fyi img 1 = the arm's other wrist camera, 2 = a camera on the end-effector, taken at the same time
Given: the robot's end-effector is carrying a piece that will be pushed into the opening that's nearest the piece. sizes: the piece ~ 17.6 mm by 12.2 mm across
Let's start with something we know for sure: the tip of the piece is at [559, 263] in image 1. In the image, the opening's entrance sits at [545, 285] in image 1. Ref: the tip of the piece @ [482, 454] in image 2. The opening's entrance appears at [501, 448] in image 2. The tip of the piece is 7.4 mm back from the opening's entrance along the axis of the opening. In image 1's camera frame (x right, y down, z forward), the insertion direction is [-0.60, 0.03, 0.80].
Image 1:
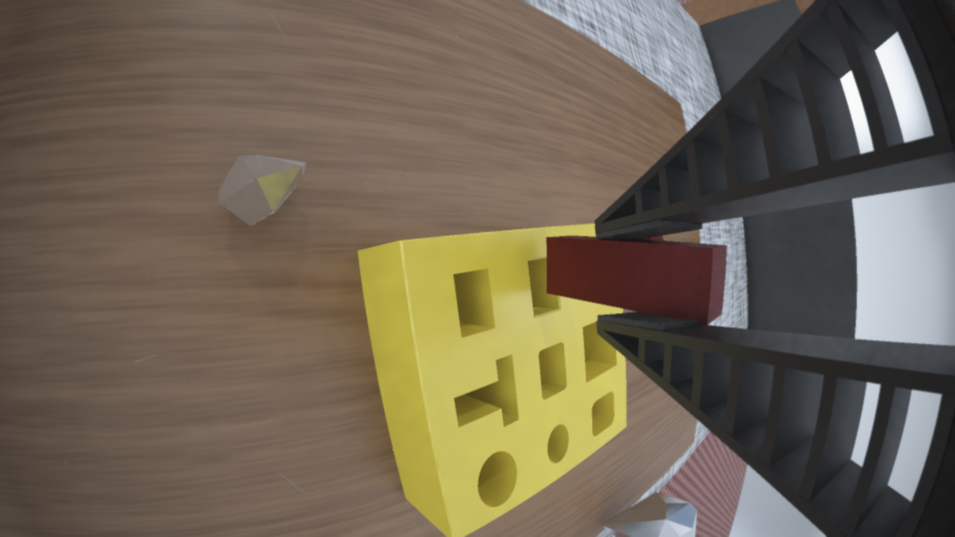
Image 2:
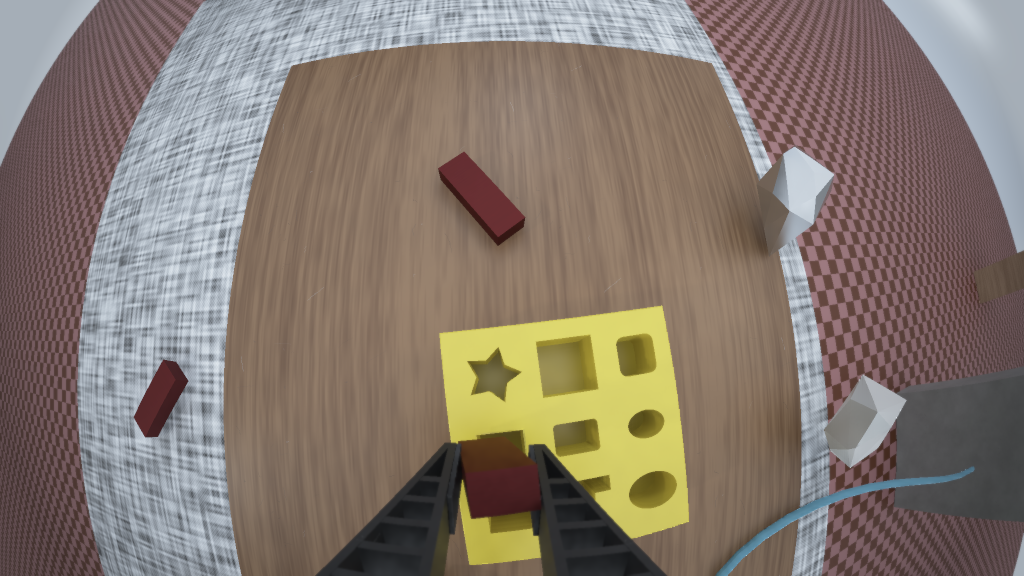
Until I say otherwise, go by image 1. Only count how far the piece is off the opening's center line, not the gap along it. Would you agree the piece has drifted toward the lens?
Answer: Yes
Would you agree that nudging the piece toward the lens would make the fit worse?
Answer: Yes
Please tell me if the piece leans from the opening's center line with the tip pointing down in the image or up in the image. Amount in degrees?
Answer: 8° up
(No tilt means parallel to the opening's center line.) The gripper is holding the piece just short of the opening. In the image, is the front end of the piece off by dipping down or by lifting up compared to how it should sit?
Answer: up
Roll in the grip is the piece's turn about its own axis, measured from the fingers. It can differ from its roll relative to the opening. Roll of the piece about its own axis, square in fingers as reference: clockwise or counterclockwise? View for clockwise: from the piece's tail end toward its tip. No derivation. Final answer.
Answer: Counterclockwise
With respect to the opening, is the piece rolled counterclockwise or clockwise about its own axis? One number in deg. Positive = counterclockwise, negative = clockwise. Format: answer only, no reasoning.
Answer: -1
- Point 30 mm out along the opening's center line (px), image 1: [622, 285]
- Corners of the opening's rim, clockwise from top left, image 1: [528, 260], [555, 256], [560, 308], [534, 316]
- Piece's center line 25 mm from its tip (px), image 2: [490, 468]
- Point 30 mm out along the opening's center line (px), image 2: [503, 463]
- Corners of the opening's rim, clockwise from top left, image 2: [476, 435], [522, 429], [526, 461], [480, 466]
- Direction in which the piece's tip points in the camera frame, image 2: [-0.17, 0.25, 0.95]
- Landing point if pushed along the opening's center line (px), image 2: [483, 451]
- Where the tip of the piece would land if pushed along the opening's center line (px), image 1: [542, 264]
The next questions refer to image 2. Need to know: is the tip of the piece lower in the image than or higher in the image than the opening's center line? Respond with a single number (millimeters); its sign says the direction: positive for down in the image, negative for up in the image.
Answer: 1
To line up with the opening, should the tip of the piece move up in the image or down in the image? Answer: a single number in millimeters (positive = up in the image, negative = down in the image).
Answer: 1
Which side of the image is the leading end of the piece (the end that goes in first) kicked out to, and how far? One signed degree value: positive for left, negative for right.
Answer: 8°
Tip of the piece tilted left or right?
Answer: Left
